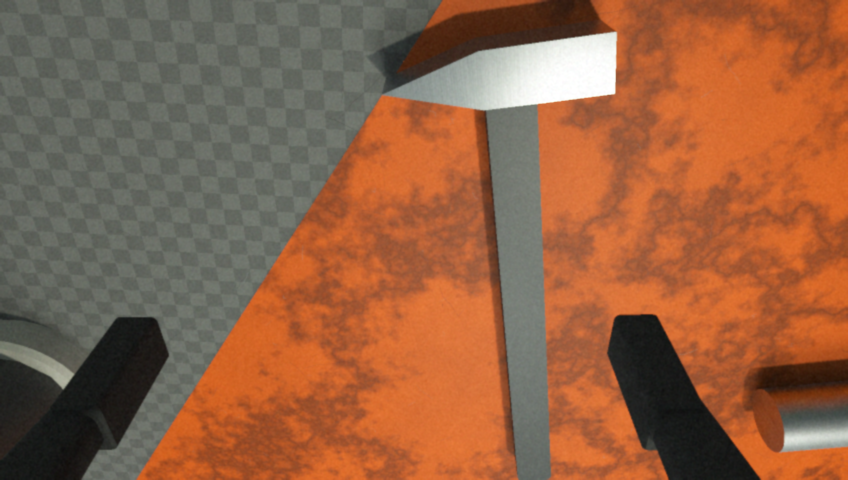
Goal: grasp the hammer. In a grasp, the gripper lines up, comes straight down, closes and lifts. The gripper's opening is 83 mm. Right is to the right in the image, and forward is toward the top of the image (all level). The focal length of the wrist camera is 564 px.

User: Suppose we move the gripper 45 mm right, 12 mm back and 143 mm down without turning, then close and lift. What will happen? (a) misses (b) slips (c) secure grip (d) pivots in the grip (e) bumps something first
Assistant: a

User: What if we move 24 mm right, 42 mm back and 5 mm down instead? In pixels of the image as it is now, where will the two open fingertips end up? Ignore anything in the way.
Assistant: (318, 458) and (675, 459)
